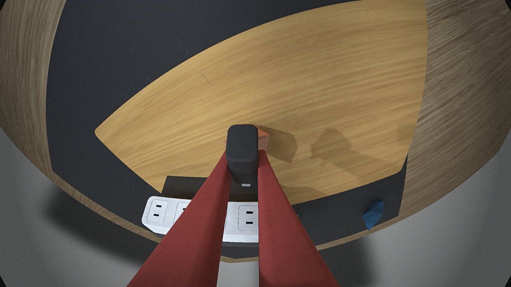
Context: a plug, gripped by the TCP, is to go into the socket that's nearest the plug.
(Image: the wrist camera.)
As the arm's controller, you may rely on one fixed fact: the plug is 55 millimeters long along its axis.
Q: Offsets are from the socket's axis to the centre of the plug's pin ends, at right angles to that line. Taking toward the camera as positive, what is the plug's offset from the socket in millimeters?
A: -5.4 mm
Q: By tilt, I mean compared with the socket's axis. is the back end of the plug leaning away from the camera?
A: no
